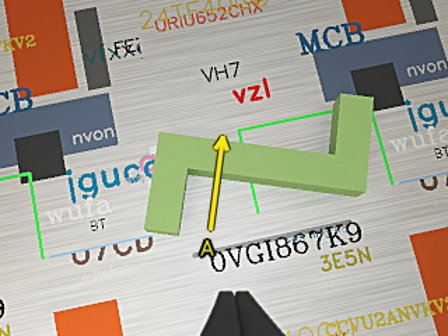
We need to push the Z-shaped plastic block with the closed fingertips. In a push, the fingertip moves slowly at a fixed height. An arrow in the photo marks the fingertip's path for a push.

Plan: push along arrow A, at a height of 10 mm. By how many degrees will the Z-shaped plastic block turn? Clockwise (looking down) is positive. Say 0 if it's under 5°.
19
